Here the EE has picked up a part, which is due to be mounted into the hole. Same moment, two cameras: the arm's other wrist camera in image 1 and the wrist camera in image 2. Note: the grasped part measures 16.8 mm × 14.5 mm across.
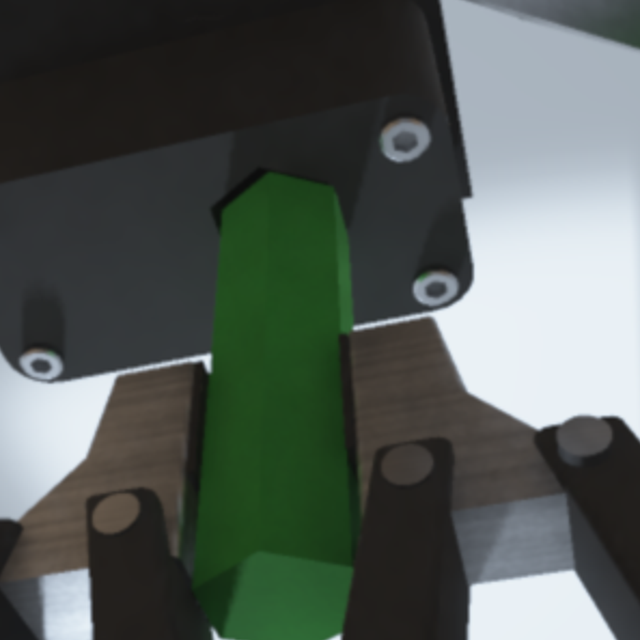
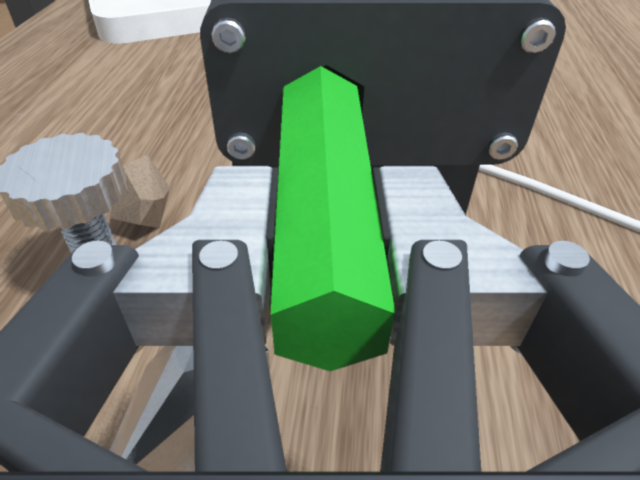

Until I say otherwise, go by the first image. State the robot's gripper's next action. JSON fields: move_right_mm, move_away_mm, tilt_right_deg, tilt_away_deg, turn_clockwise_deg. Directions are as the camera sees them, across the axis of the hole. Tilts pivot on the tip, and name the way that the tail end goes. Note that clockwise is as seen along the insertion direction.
{"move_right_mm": -1.2, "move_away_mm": -0.1, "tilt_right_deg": 1, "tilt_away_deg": 0, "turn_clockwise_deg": 0}

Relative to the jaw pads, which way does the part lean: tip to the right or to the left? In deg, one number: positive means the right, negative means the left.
1
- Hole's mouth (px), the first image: [277, 223]
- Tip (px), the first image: [286, 224]
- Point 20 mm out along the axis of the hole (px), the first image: [277, 328]
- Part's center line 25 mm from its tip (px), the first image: [284, 360]
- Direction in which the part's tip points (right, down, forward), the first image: [0.01, -0.68, 0.73]
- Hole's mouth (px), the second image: [325, 106]
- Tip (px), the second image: [320, 105]
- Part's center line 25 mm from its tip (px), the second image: [323, 179]
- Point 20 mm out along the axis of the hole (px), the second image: [327, 163]
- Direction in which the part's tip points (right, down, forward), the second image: [-0.01, -0.69, 0.72]
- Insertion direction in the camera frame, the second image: [0.00, -0.69, 0.72]
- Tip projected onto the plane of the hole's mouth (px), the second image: [320, 105]
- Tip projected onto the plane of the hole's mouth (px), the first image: [286, 223]

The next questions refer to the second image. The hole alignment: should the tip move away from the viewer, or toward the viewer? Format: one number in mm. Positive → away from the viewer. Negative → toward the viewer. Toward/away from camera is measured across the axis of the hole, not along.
0.4
